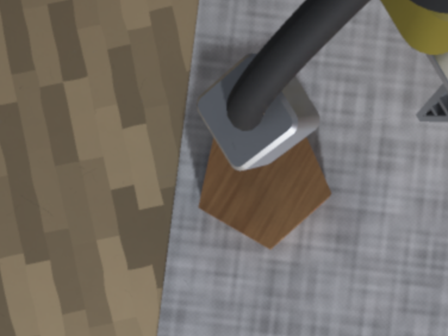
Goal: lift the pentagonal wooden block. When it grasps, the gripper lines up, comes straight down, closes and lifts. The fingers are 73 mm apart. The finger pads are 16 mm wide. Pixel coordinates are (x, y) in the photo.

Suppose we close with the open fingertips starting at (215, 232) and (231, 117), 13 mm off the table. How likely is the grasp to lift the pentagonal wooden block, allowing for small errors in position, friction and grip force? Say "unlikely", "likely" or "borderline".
likely
